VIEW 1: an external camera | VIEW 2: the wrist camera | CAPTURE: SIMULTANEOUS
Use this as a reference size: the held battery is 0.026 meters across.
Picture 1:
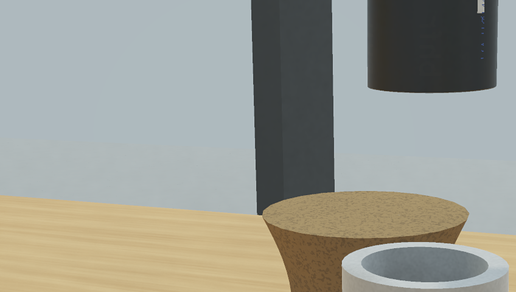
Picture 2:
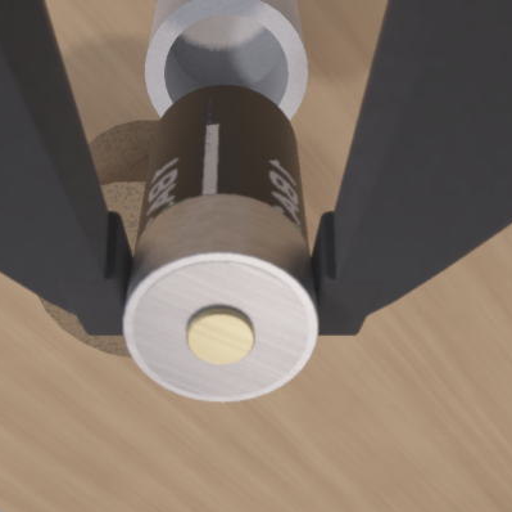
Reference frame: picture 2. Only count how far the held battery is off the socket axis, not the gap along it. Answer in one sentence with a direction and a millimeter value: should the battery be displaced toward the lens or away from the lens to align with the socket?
It should be displaced 2.0 mm away from the lens.
